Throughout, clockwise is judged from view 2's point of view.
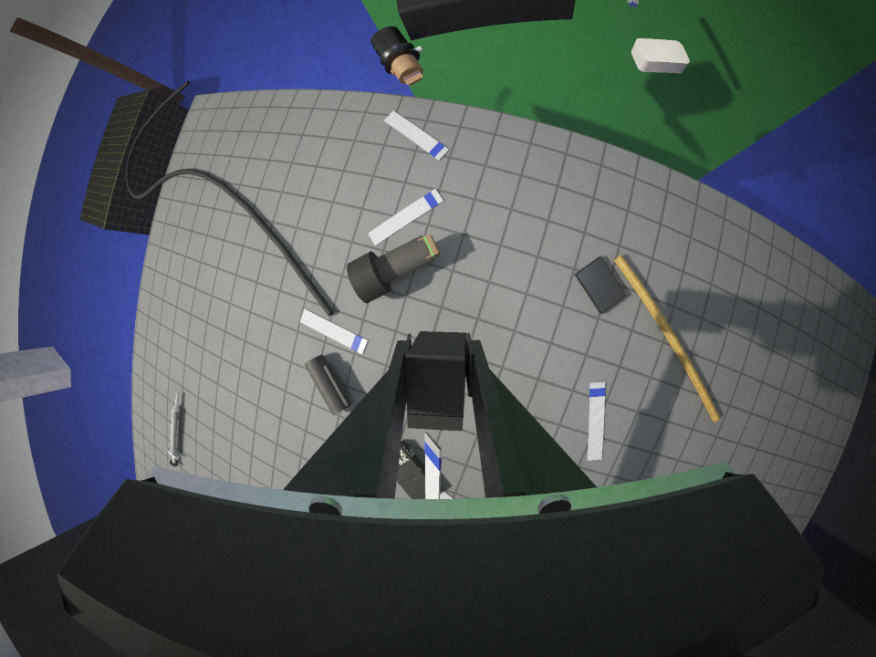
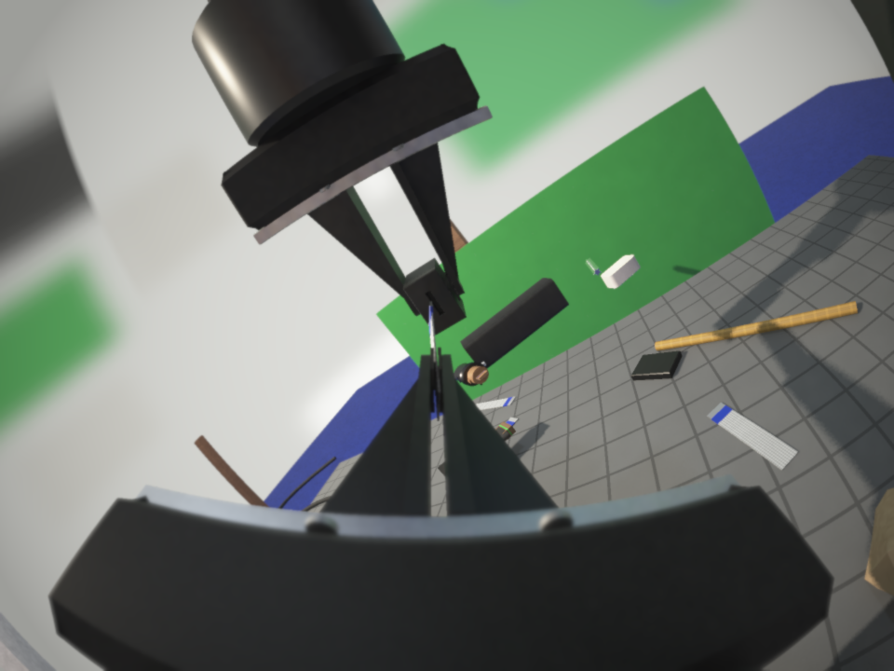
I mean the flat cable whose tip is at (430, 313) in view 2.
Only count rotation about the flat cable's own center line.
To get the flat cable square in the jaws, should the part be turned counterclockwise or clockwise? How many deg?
2 degrees counterclockwise
